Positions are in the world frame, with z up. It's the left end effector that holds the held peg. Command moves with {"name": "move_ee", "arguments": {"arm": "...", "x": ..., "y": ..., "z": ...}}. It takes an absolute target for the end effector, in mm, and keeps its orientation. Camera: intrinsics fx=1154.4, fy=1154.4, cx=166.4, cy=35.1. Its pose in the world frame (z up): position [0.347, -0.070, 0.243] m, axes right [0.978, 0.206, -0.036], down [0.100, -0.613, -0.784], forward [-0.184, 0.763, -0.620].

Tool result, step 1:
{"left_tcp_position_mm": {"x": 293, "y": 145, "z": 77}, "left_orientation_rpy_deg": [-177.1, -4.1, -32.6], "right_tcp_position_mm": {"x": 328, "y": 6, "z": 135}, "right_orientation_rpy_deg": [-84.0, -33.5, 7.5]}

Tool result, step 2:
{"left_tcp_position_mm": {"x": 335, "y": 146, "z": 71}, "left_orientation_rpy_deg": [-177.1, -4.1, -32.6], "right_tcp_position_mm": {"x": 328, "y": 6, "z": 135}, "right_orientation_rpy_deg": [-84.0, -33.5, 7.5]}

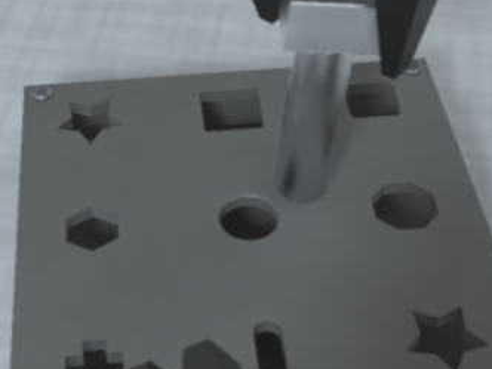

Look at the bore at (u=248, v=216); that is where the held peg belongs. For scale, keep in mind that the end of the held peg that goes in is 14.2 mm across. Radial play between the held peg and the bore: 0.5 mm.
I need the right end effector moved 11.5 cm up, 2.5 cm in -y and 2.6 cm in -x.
{"name": "move_ee", "arguments": {"arm": "right", "x": 302, "y": -19, "z": 250}}
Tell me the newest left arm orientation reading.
[-177.1, -4.1, -32.6]
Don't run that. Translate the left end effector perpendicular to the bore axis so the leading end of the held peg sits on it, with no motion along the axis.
{"name": "move_ee", "arguments": {"arm": "left", "x": 323, "y": 133, "z": 71}}
